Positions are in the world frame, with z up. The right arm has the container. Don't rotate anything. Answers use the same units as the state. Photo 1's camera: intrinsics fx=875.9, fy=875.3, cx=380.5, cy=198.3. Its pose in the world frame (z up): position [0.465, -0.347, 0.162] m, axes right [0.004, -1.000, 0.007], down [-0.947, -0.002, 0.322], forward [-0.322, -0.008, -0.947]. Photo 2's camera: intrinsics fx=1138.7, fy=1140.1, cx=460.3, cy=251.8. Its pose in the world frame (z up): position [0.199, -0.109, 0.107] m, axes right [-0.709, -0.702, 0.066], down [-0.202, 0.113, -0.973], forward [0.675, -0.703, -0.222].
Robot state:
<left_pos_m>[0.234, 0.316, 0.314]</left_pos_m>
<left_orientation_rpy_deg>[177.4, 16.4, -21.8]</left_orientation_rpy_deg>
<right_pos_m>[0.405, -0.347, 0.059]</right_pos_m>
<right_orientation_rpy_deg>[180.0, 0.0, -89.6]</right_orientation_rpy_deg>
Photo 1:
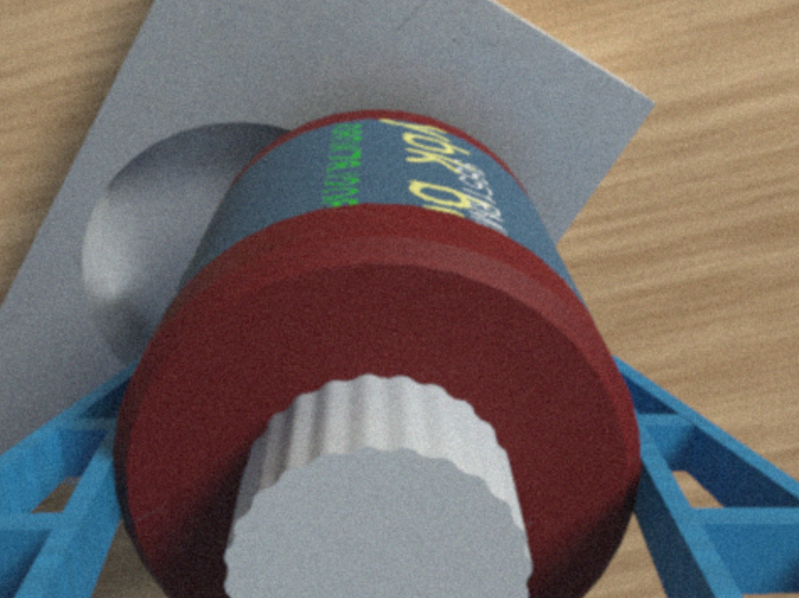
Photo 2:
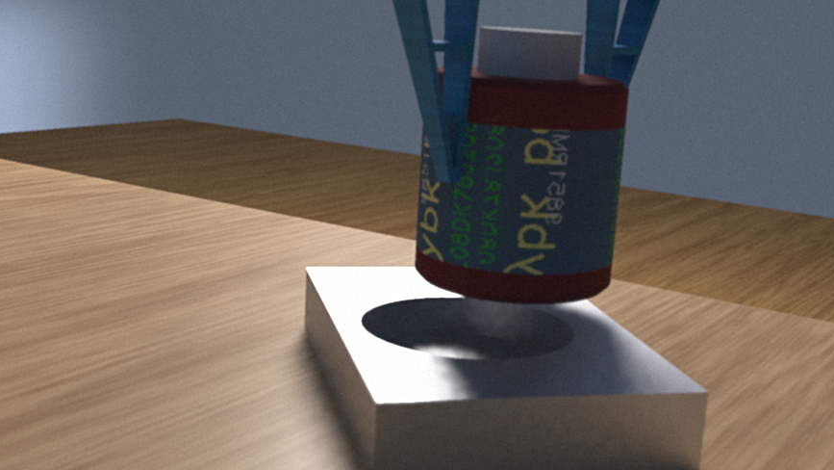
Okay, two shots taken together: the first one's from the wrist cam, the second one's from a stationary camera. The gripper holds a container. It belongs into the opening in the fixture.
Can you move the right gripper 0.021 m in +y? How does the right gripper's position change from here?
[0.000, 0.021, 0.000]
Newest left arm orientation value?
[177.4, 16.4, -21.8]
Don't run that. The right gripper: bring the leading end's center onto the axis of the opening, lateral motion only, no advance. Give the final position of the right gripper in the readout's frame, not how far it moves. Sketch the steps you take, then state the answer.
Now at [0.405, -0.347, 0.059]
Move by [-0.006, 0.023, 0.000]
x: 0.405 - 0.006 = 0.399
y: -0.347 + 0.023 = -0.324
z: 0.059 + 0.000 = 0.059
So: [0.399, -0.324, 0.059]
